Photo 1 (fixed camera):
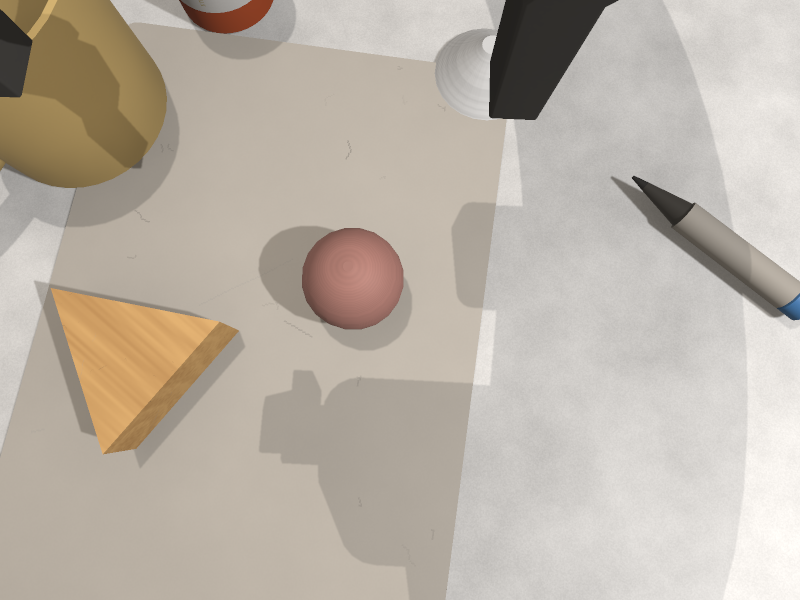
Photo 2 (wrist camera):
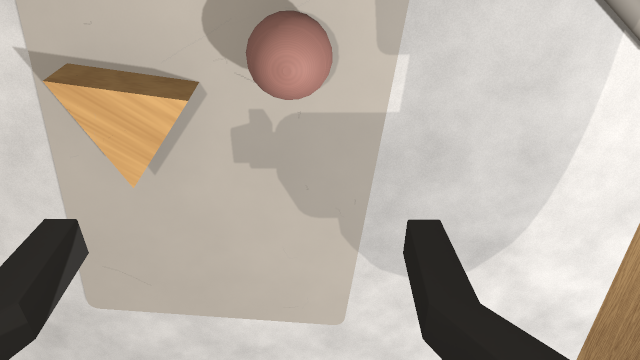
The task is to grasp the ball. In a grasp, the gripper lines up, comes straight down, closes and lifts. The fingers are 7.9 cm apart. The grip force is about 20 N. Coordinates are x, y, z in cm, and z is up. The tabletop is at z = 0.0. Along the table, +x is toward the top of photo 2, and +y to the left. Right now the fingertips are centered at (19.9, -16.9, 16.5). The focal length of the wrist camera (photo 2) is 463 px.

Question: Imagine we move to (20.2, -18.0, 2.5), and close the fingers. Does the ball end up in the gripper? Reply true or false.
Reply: true

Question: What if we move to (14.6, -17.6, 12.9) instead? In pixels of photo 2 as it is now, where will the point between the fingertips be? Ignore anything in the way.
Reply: (286, 285)

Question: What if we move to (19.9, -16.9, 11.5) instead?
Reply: (264, 141)

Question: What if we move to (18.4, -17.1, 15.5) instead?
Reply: (260, 255)

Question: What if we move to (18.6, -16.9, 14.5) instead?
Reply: (257, 229)

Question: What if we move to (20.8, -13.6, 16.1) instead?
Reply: (105, 200)

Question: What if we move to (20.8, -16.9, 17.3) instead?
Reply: (236, 229)

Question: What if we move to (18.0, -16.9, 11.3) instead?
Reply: (268, 185)
